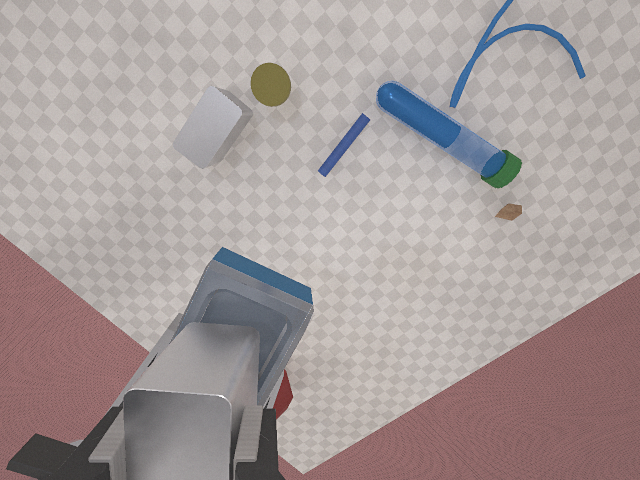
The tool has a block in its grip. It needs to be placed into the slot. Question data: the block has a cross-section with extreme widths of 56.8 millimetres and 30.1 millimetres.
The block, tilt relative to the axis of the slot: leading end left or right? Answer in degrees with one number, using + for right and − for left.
5.5

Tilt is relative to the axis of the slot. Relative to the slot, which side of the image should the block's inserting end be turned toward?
Left

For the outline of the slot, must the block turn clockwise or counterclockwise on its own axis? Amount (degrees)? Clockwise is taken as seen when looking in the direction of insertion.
Clockwise, 23.2°

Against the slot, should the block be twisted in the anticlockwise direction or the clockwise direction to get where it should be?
clockwise

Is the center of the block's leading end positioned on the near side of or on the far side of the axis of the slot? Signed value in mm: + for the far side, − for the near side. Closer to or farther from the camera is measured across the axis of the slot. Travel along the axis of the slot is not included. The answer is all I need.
8

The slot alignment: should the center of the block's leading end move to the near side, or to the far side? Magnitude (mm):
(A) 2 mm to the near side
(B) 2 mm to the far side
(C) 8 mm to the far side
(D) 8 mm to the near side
D

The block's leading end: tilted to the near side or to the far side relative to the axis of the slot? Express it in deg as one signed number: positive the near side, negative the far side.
-0.5

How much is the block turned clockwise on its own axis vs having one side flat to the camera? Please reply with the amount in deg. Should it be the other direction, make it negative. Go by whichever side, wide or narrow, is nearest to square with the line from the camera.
-21.4
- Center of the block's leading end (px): [221, 387]
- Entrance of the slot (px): [223, 366]
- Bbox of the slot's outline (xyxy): [157, 288, 291, 434]
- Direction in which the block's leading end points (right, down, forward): [0.01, -0.20, 0.98]
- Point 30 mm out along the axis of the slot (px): [204, 421]
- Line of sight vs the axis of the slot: 36.0°
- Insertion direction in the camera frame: [-0.08, -0.24, 0.97]
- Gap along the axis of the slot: 3 mm
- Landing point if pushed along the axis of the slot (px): [222, 382]
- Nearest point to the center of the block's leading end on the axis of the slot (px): [221, 370]
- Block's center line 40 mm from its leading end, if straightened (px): [191, 479]
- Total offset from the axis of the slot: 8 mm
